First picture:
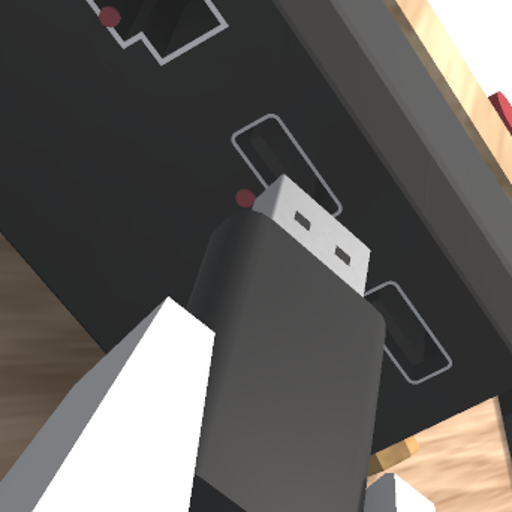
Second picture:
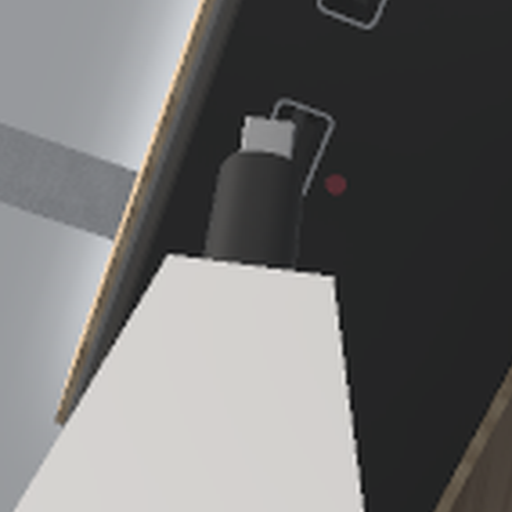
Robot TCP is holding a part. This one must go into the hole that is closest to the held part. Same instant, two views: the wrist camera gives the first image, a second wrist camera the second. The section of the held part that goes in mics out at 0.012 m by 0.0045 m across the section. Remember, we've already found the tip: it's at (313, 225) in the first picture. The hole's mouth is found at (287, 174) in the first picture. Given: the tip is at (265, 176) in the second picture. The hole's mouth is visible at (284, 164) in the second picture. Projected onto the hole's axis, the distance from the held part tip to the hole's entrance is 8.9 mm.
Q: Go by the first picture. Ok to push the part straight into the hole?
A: Not yet. Twist the part 14 deg clockwise, as seen from its rear end. Shift the part 3.6 mm left. Then guide it straight in.

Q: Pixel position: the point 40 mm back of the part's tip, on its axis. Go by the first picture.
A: (260, 461)

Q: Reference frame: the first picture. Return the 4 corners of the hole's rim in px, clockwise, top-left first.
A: (232, 137), (273, 114), (341, 209), (301, 230)

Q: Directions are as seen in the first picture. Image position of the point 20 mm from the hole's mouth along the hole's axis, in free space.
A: (266, 269)

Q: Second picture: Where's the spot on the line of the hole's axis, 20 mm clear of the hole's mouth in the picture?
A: (270, 270)

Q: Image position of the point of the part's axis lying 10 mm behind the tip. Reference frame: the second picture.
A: (256, 232)

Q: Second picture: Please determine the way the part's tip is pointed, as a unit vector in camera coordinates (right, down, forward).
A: [-0.05, -0.59, 0.81]

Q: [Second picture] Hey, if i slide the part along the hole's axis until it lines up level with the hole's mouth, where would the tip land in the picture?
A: (271, 132)

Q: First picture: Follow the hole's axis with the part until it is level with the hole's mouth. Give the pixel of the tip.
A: (320, 184)
